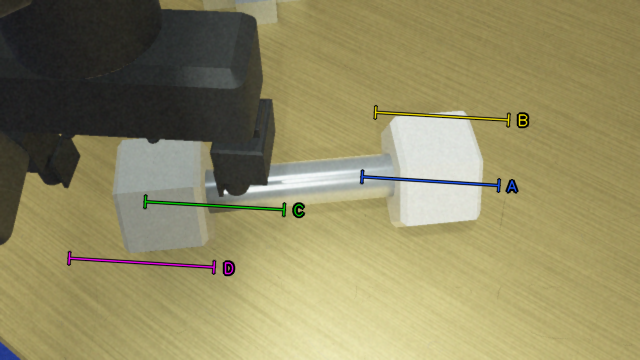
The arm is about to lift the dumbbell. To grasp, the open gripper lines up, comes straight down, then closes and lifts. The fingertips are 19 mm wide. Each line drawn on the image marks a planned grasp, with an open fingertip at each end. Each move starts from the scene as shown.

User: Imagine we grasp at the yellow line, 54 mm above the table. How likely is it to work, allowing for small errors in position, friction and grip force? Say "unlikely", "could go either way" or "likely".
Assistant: unlikely

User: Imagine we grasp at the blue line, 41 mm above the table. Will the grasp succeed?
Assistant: No
